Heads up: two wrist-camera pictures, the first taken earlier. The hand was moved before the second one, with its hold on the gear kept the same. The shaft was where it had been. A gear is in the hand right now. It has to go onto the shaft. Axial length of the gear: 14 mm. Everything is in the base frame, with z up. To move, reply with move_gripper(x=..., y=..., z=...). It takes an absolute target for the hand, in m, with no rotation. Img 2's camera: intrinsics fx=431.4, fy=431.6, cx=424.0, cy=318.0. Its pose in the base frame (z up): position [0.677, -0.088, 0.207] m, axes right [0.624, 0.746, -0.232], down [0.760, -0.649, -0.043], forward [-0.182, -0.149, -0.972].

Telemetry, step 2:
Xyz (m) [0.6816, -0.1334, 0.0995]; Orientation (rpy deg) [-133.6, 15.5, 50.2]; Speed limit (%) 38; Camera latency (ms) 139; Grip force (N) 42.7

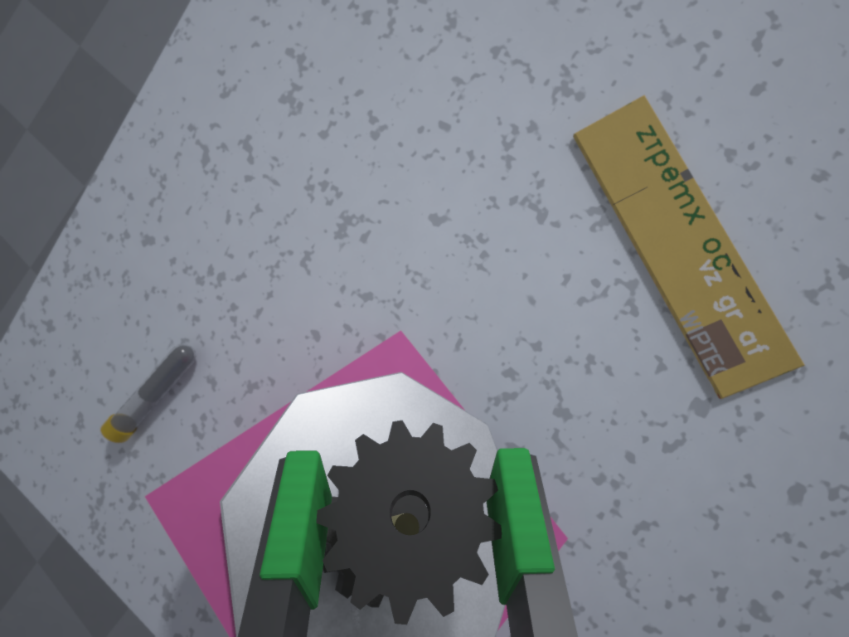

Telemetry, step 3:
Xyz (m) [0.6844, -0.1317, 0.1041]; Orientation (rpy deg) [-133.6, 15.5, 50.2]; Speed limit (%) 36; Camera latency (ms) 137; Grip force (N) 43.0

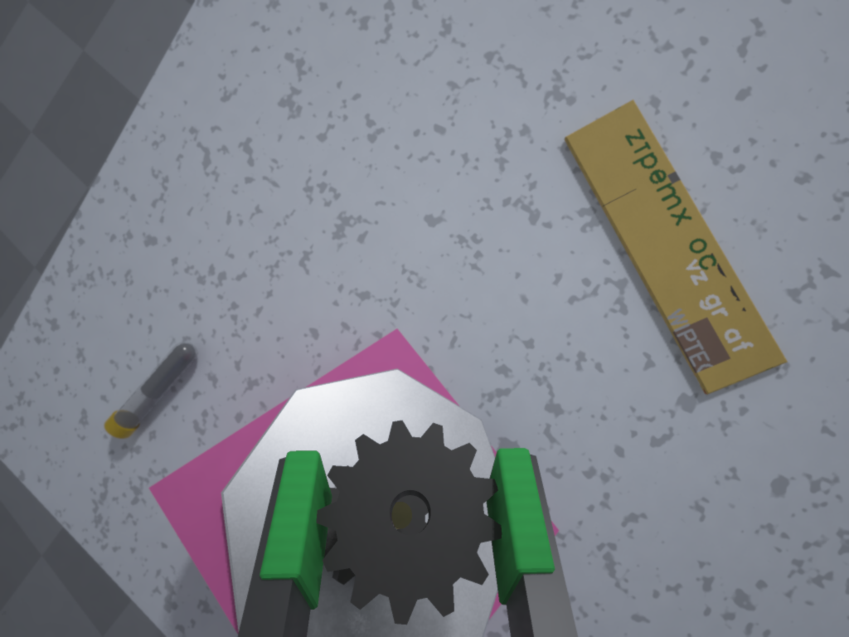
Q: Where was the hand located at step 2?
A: [0.6816, -0.1334, 0.0995]
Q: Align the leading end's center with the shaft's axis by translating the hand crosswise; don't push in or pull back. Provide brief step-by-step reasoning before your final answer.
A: Now at [0.6844, -0.1317, 0.1041]
Move by [-0.0002, 0.0006, -0.0005]
x: 0.6844 - 0.0002 = 0.6842
y: -0.1317 + 0.0006 = -0.1311
z: 0.1041 - 0.0005 = 0.1036
Final answer: move_gripper(x=0.6842, y=-0.1311, z=0.1036)
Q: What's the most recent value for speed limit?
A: 36%
